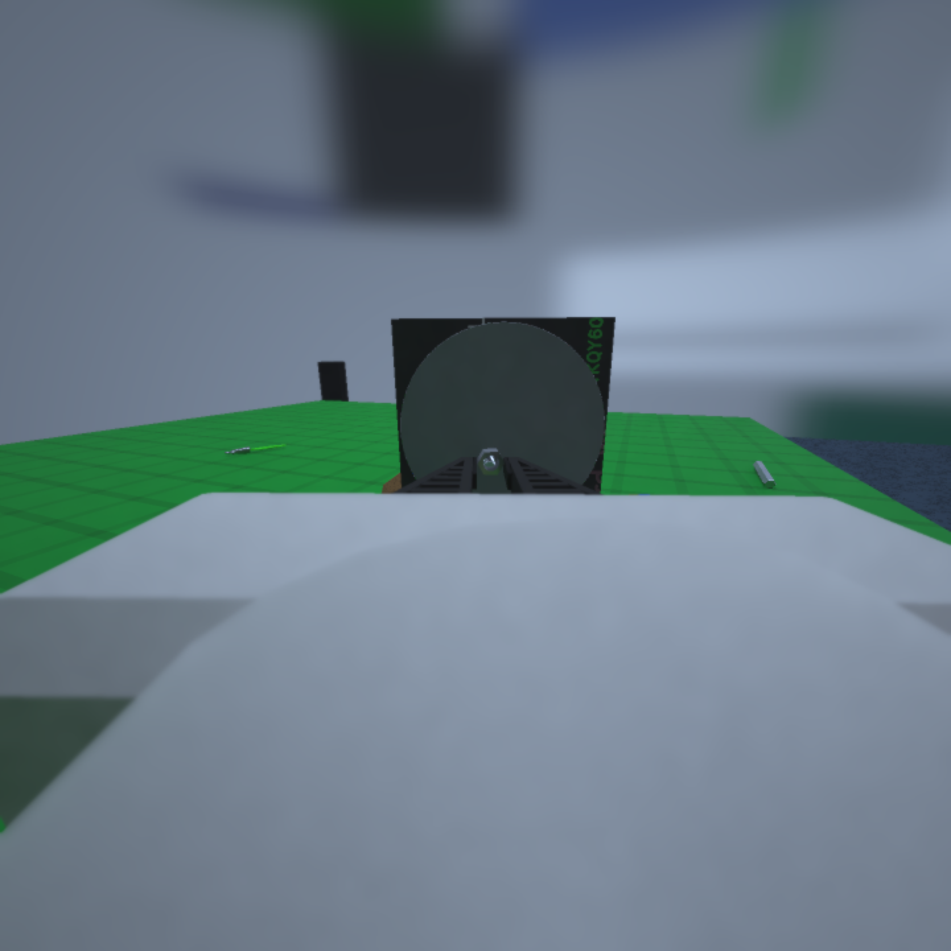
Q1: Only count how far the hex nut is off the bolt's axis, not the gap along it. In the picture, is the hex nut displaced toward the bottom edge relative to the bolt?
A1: No
